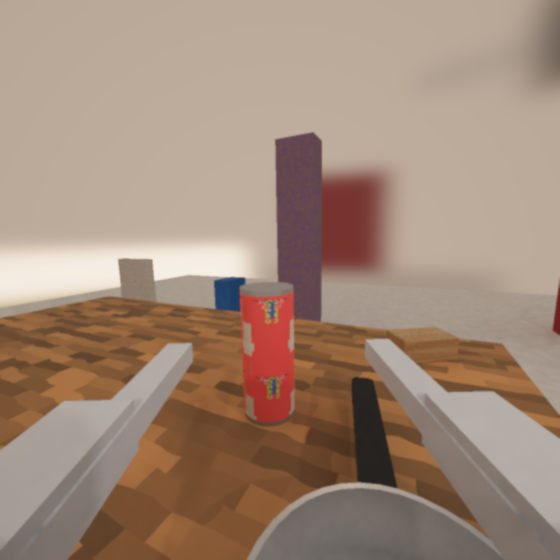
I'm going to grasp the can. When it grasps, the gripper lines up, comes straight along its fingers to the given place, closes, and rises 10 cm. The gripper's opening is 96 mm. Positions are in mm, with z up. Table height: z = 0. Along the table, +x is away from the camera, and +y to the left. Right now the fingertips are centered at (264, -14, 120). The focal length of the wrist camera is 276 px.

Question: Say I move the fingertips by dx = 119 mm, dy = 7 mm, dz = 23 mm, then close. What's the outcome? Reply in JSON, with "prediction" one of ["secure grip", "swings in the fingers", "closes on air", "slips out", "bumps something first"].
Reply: {"prediction": "closes on air"}

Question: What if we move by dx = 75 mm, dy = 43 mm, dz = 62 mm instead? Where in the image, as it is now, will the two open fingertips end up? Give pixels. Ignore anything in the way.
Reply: (163, 239) and (284, 237)

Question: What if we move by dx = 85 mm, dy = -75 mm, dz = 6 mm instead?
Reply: (310, 302) and (422, 300)

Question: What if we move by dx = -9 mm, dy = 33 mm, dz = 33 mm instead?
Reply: (117, 299) and (307, 295)

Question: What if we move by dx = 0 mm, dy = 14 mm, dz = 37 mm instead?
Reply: (161, 286) and (340, 282)
